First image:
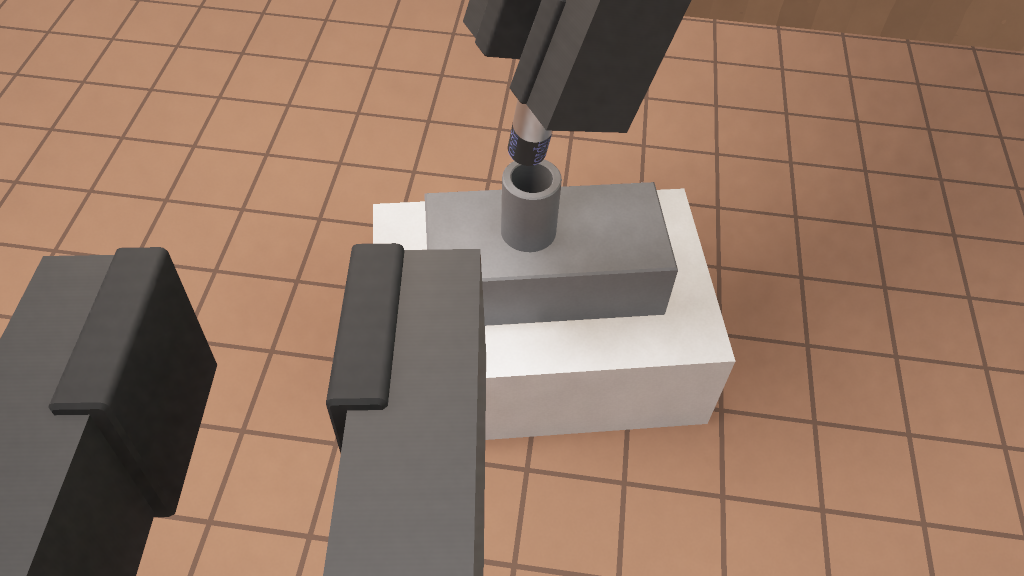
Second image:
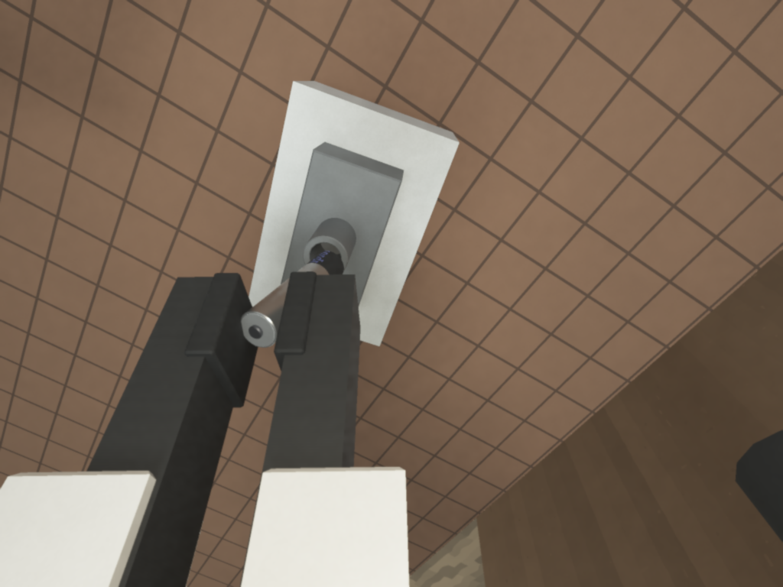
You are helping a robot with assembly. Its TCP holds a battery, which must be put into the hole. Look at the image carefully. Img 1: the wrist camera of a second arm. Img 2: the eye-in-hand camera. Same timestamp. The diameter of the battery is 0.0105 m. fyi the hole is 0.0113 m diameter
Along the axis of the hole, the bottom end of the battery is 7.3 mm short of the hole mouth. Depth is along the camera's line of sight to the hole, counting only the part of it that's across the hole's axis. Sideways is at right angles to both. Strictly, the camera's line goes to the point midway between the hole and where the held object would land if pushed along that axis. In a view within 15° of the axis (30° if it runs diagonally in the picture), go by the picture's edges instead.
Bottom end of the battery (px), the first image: [527, 149]
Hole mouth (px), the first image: [532, 176]
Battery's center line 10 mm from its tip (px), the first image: [532, 128]
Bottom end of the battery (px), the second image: [330, 265]
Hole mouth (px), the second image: [325, 258]
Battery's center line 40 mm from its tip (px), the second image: [265, 322]
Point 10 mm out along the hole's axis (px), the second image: [319, 269]
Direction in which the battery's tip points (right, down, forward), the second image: [0.29, -0.43, 0.86]
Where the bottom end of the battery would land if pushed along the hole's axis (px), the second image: [333, 257]
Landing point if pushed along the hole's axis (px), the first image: [525, 169]
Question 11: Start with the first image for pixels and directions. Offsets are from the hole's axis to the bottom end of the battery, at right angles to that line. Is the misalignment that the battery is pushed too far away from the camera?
Yes
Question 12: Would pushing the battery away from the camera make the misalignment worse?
Yes
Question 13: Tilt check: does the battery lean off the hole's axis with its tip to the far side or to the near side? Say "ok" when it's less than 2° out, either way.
Far side
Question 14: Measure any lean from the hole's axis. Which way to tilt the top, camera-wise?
Away from the camera.
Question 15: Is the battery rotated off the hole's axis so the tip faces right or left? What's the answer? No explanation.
Left
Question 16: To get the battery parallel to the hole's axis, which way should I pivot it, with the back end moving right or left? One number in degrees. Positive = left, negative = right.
6
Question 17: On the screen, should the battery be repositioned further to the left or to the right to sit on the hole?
It should be repositioned further to the right.
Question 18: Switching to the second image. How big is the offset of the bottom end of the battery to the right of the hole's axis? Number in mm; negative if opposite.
3
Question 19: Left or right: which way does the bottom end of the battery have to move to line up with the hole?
Left
